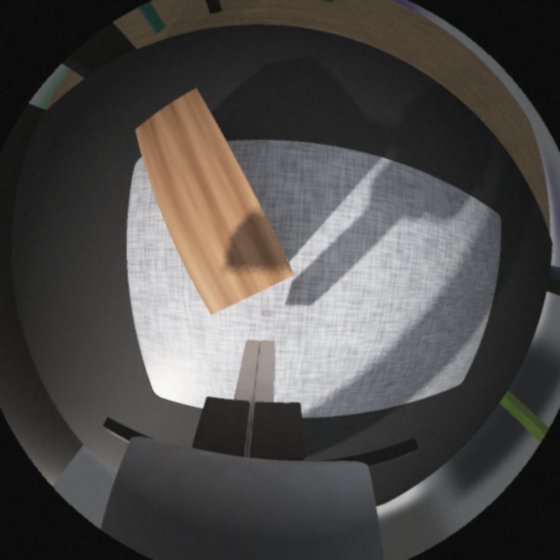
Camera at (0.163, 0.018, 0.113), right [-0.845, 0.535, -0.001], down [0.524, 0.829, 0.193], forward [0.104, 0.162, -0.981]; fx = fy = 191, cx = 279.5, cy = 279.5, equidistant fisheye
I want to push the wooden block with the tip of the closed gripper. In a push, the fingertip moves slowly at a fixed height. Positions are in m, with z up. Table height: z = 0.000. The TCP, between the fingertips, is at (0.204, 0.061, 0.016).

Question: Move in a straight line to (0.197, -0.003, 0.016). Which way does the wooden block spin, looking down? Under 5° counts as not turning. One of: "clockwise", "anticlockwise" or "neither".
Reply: clockwise

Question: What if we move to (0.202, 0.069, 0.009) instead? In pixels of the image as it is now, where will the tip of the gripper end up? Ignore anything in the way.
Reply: (271, 348)
